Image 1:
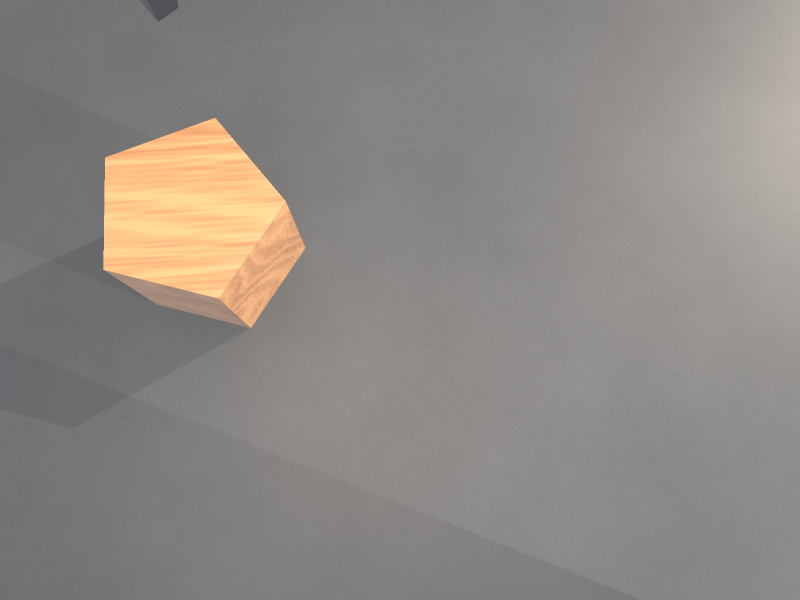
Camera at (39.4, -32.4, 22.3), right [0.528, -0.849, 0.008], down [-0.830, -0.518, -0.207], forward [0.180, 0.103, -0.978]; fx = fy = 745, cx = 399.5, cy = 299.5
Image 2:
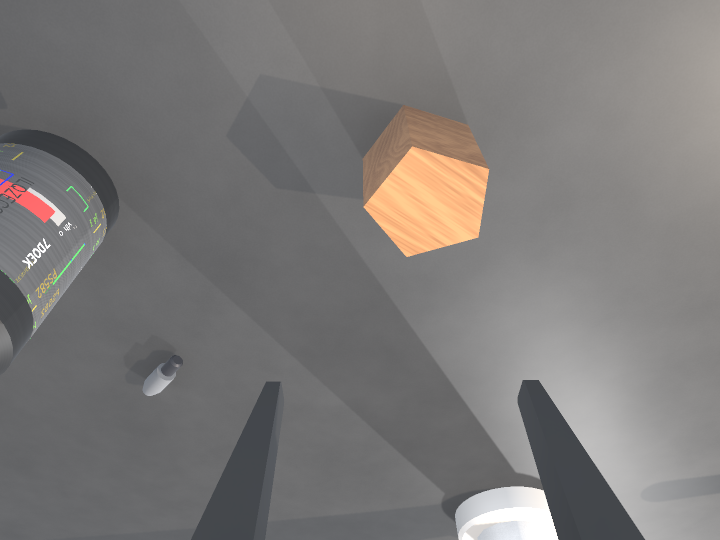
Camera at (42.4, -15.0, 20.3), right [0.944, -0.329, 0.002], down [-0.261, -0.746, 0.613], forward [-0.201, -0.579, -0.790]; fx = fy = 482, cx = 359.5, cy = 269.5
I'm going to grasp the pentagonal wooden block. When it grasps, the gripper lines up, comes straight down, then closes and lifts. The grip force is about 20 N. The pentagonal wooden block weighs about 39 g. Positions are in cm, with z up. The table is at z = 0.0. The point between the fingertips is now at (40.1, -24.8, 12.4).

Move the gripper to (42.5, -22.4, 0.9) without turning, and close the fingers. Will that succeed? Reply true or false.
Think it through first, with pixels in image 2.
Open fingertips: (346, 114) and (496, 113)
Their height above the table: 0.9 cm
Way in: clear.
The fingers overlap it by 3.4 cm from their tips.
They meet a corner or a slope.
That's too steep for friction to hold.
Answer: false

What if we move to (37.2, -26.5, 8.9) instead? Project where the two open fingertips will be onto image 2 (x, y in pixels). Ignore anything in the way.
(239, 355) and (414, 353)

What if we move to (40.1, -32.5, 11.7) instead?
(375, 502) and (543, 501)
